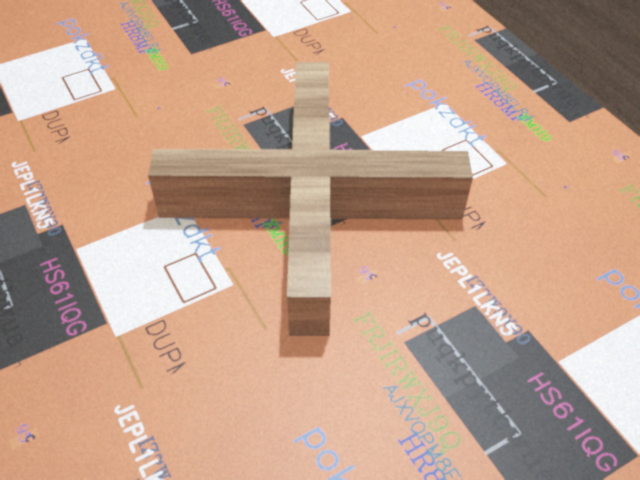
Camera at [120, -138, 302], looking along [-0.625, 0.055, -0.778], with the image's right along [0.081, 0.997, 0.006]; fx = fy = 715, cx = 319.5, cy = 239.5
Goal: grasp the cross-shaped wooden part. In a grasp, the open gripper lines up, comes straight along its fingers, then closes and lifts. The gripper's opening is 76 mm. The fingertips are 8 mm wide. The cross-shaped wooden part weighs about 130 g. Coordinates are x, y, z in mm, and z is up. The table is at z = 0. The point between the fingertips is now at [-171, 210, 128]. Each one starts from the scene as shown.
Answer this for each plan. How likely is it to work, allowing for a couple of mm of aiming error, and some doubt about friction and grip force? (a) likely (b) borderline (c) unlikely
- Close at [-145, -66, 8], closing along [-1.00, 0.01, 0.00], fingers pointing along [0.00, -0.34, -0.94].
a
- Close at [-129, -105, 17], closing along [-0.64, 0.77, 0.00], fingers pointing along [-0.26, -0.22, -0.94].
c
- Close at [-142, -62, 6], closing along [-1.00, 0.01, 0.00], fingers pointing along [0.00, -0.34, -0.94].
a
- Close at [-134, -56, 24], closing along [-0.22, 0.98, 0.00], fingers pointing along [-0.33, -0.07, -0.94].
c
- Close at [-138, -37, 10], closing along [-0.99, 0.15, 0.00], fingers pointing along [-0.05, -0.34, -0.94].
a
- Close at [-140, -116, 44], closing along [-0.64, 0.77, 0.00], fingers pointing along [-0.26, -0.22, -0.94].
c
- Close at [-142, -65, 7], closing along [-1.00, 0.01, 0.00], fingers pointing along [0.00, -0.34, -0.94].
a
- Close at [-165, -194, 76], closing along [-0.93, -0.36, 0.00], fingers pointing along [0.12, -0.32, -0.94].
c
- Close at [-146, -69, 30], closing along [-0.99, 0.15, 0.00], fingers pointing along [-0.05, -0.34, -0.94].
a
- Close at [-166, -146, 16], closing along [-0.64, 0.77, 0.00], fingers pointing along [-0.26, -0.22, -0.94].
c
